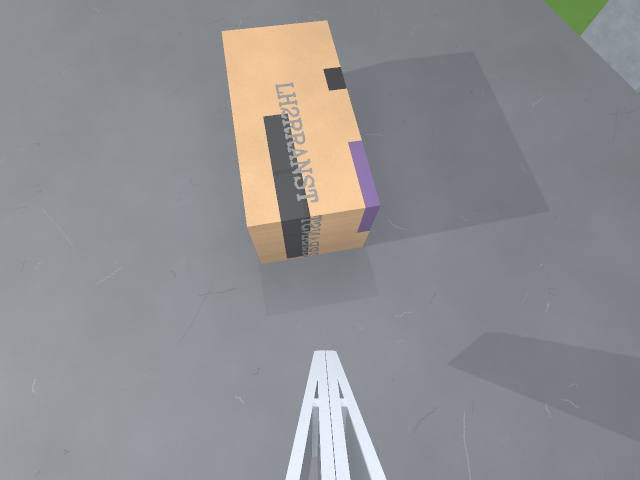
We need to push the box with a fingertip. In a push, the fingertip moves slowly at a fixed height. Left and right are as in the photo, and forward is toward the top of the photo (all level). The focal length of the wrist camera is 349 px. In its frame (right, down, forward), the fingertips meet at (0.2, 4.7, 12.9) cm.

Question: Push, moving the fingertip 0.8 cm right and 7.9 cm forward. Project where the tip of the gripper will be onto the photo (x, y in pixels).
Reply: (342, 182)

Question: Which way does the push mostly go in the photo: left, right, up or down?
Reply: up

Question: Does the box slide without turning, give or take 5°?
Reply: No

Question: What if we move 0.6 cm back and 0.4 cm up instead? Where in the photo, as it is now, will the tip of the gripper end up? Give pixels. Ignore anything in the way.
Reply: (325, 383)

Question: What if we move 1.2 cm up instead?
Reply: (326, 365)
